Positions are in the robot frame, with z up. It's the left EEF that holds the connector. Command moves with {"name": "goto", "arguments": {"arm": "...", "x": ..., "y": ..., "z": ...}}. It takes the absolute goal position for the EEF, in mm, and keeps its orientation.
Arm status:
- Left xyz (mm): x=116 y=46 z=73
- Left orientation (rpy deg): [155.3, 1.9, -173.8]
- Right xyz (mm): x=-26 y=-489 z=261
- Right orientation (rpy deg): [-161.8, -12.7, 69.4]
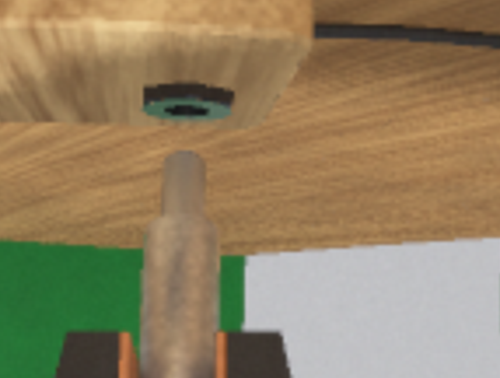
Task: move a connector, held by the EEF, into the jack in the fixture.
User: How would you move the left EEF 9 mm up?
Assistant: {"name": "goto", "arguments": {"arm": "left", "x": 116, "y": 46, "z": 82}}
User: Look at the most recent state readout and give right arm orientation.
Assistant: [-161.8, -12.7, 69.4]
